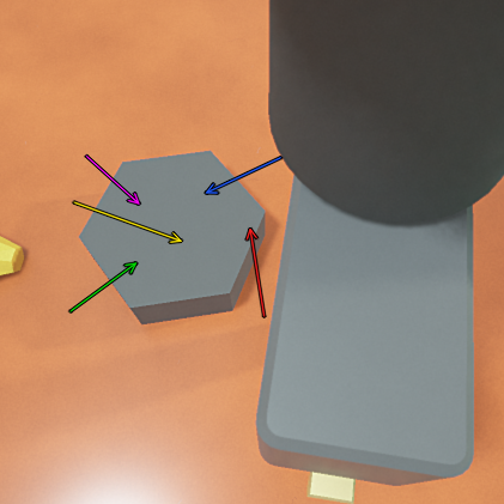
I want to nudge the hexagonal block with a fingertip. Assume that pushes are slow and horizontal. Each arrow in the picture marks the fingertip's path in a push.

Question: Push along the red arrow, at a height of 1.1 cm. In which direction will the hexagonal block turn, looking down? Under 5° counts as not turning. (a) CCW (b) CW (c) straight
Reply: a
